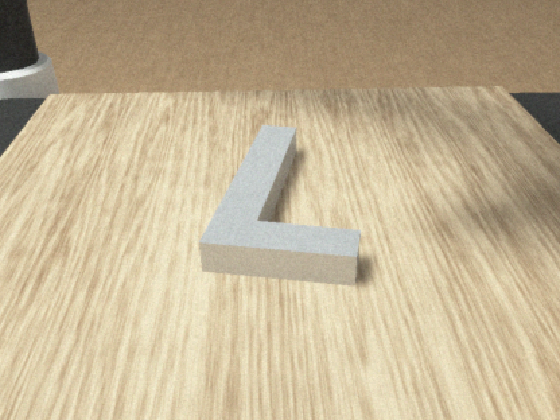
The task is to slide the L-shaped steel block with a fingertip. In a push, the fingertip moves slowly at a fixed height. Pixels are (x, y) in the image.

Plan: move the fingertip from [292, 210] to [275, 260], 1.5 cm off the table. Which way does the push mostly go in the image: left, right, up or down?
down

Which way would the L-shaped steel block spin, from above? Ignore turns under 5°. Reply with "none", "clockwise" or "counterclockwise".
clockwise
